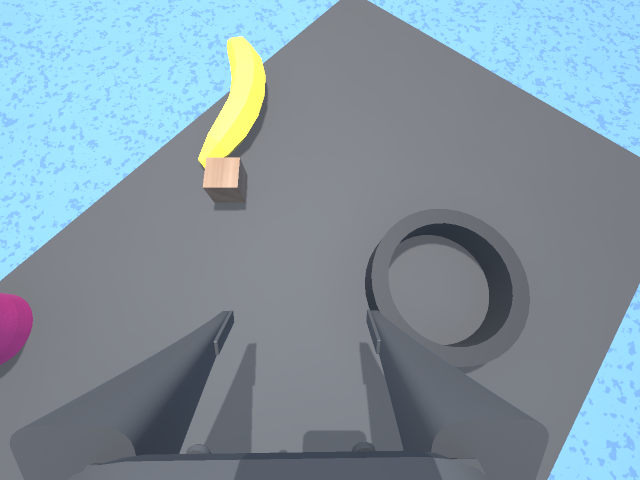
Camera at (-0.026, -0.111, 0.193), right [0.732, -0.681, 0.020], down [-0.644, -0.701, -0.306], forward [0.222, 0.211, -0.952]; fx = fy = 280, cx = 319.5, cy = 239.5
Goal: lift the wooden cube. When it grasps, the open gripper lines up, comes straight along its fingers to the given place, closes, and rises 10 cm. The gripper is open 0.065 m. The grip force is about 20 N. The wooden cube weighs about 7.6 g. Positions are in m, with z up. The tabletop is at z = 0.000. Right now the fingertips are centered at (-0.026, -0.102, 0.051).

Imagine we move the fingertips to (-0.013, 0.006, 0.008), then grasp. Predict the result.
It's held firmly, and lifts cleanly.

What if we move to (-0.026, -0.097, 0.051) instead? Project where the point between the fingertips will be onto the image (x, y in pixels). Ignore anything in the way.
(294, 309)

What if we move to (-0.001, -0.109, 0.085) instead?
(355, 281)

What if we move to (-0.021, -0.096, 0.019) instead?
(302, 305)

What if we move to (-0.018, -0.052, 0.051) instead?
(250, 235)
